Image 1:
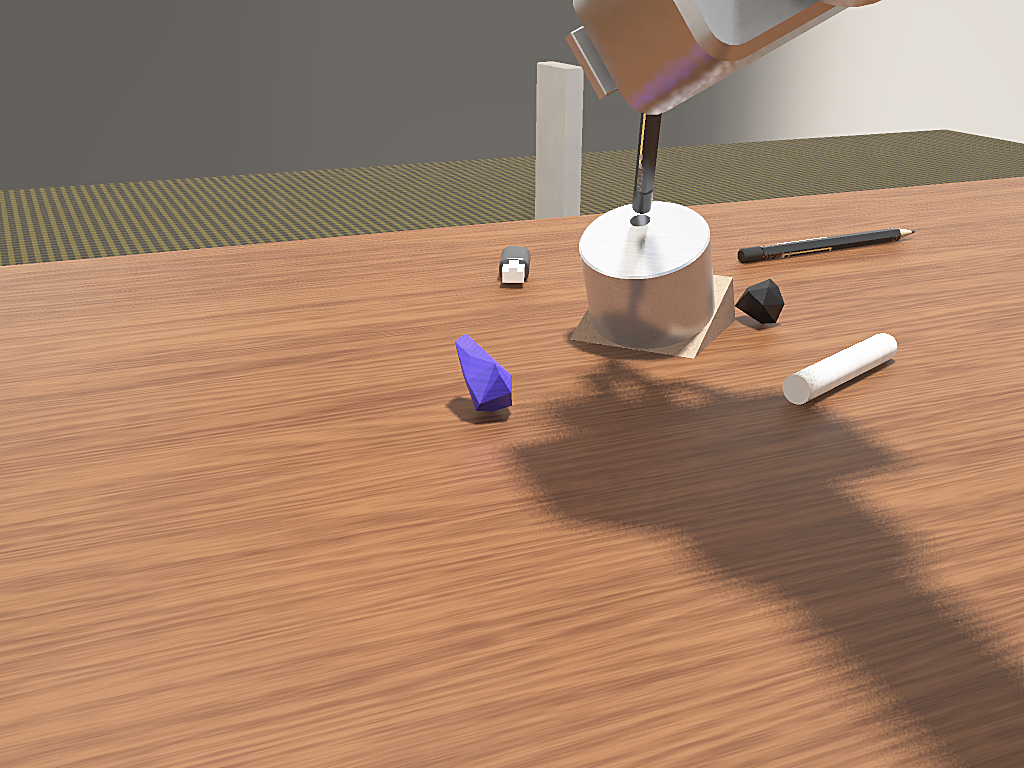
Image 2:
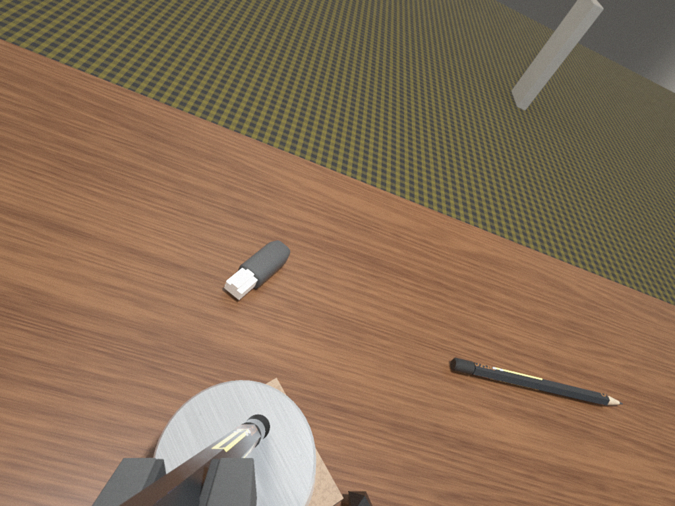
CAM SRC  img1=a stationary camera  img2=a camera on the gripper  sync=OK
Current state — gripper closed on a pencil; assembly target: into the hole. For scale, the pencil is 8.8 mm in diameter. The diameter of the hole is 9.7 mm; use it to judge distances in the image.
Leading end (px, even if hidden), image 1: [641, 208]
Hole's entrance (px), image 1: [640, 220]
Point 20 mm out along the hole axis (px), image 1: [635, 183]
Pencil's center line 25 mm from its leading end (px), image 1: [645, 168]
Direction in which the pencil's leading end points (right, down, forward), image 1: [0.02, 0.58, 0.82]
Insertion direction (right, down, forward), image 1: [0.17, 0.74, 0.65]
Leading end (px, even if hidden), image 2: [253, 431]
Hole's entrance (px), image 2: [257, 427]
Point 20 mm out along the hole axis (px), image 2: [251, 416]
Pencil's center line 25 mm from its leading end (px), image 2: [242, 440]
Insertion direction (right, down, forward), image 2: [-0.04, 0.50, 0.87]
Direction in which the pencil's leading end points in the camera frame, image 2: [-0.04, 0.24, 0.97]
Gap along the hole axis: 8 mm
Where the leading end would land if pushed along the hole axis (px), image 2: [255, 435]
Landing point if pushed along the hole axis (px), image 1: [643, 223]

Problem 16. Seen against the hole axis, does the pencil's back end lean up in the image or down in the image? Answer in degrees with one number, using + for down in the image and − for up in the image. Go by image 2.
15.8

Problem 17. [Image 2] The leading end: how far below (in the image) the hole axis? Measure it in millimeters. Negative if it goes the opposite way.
3

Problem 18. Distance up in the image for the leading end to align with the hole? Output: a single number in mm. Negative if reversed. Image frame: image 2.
3
